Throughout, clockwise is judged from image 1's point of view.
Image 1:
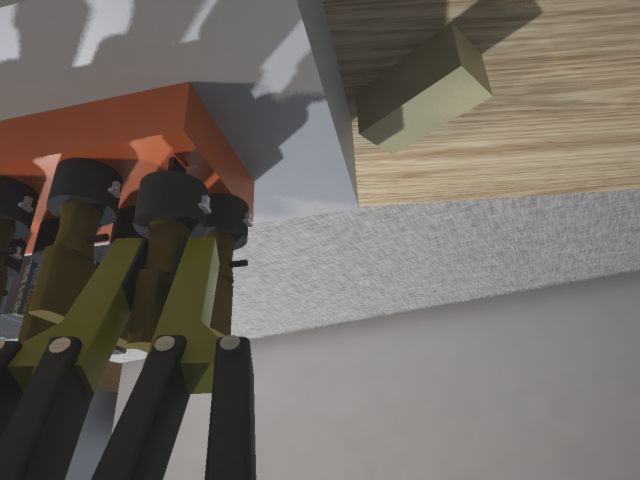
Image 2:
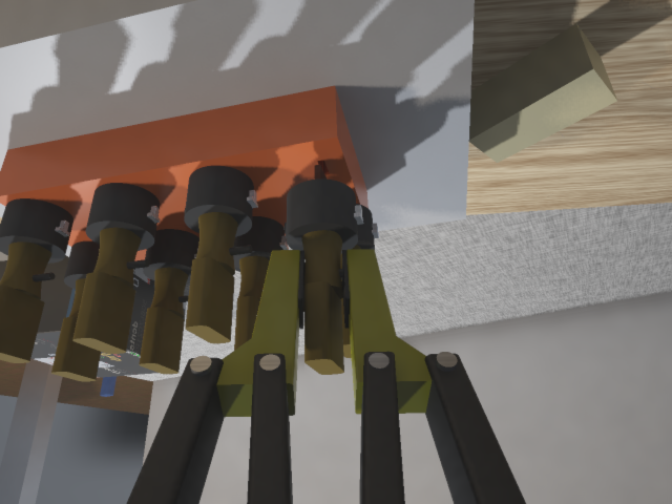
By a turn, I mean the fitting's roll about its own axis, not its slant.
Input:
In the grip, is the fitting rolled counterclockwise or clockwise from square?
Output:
Counterclockwise
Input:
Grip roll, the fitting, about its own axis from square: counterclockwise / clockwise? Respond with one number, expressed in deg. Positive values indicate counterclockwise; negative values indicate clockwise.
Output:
15
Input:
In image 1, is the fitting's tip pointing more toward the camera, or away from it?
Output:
Away
